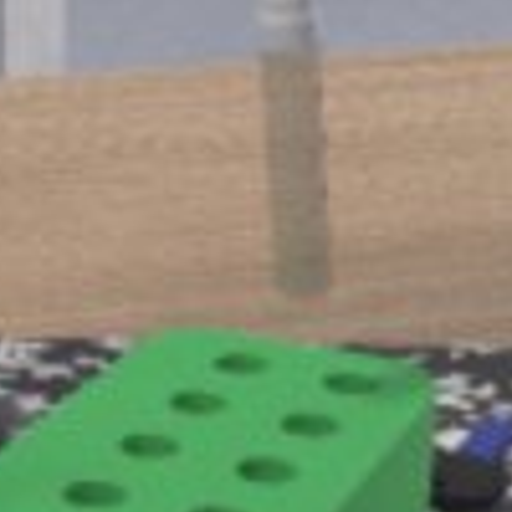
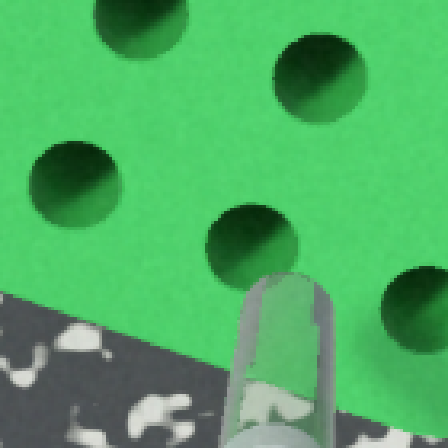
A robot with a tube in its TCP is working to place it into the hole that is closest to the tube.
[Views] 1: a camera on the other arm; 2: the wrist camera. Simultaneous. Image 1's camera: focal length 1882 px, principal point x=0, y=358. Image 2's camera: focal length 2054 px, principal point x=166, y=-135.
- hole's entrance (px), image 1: x=310, y=423
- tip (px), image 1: x=303, y=289
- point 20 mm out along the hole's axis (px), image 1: x=318, y=299
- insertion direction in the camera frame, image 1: [0.00, 0.93, 0.37]
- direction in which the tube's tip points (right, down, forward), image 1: [0.12, 0.90, 0.43]
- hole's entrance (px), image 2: x=251, y=248
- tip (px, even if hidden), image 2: x=288, y=315
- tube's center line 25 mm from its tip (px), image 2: x=279, y=417
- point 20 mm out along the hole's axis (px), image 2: x=260, y=334
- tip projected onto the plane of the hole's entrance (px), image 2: x=275, y=228
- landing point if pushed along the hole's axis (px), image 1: x=296, y=417
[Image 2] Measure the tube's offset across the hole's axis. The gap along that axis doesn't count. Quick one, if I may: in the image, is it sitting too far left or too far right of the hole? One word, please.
right
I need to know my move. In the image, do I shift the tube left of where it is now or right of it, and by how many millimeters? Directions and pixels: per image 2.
Left of it, 2.6 mm
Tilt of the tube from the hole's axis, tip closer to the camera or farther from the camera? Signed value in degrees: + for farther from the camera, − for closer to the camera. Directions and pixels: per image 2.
6.8
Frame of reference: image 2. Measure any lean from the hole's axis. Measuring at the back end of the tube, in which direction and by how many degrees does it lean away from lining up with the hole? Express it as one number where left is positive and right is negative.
+4.1°
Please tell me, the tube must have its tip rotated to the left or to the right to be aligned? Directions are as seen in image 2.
To the left.
